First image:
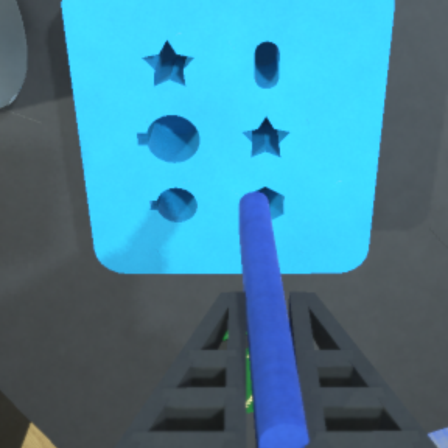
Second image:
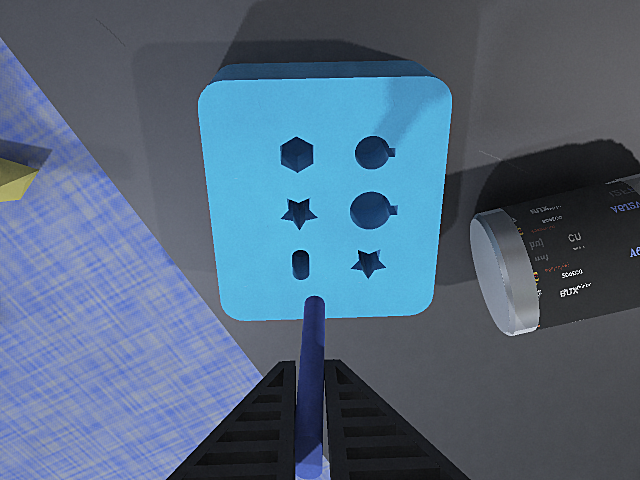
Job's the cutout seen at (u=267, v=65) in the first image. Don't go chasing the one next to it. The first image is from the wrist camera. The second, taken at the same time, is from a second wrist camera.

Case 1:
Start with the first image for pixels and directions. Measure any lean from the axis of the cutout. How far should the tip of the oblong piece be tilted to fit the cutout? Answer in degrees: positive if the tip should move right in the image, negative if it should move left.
+3°
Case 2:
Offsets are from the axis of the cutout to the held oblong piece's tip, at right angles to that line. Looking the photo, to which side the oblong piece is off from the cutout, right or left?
Left
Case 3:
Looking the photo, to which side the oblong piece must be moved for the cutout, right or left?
Right
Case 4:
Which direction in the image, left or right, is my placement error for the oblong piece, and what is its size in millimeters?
Left, 6 mm
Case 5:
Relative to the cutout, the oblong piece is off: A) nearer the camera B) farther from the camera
B
